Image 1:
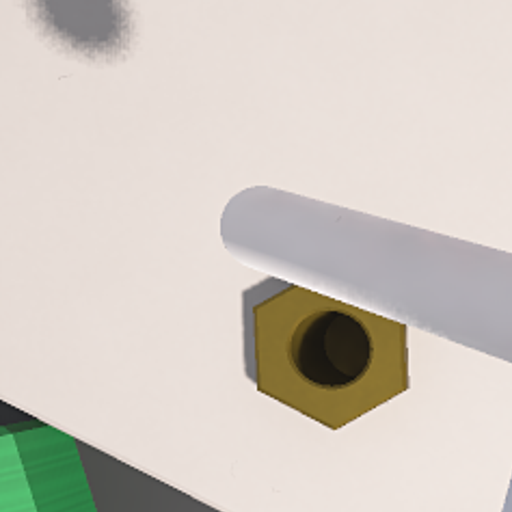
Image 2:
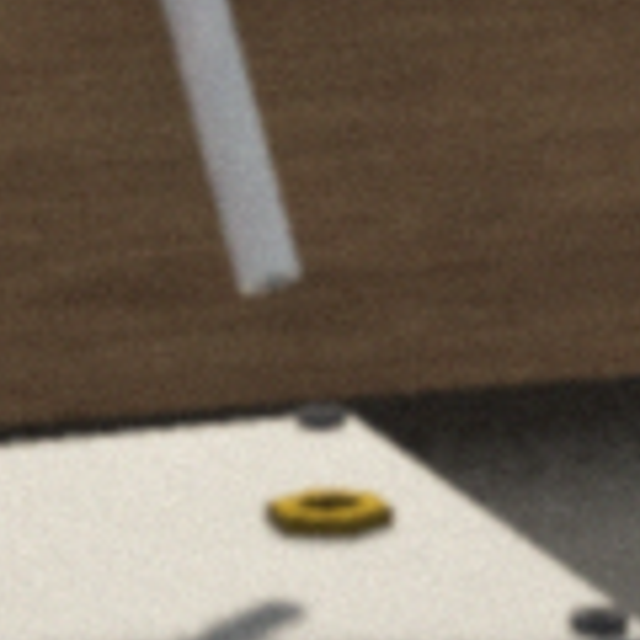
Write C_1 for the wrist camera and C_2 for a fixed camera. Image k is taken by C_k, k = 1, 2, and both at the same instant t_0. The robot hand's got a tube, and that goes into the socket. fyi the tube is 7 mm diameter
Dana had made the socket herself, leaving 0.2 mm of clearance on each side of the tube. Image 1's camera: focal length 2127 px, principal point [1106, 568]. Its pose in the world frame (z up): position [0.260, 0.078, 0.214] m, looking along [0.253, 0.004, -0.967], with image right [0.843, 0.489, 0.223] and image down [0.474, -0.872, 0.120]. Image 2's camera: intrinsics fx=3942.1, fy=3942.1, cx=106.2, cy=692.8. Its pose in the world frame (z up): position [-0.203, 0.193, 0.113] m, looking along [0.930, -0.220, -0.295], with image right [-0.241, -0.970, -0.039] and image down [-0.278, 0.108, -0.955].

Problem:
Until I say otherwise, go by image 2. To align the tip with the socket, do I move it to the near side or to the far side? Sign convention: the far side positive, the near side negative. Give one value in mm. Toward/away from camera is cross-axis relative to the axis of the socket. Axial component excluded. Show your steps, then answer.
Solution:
Tip at [269, 282], socket at [329, 502]
Gap along the axis ≈ 28.8 mm
Pushed straight in, it lands at [276, 522]
Its miss has a component of 18.2 px to the near side
Scale that way ≈ 2.12 px/mm
Offset = 18.2 / 2.12 = 8.6 mm
=> 8.6
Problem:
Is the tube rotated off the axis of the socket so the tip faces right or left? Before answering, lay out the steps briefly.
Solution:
Tip at [269, 282]
30 mm back along its center line: [205, 40]
If it were straight, that would be at [262, 22]
The difference has a component of 59.7 px left
At about 8.65 px/mm, that's 59.7 / 8.65 = 6.9 mm
Its rear end leans asin(6.9 / 30) = 13° that way, so its tip points right
=> right
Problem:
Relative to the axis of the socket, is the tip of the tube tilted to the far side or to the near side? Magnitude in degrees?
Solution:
near side, 24°
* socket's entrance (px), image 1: [330, 348]
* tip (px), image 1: [263, 227]
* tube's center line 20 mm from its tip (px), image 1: [350, 255]
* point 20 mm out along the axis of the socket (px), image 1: [300, 353]
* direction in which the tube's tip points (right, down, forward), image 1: [-0.63, -0.23, 0.74]
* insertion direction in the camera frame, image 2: [0.04, 0.95, 0.30]
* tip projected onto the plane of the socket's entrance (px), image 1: [310, 238]
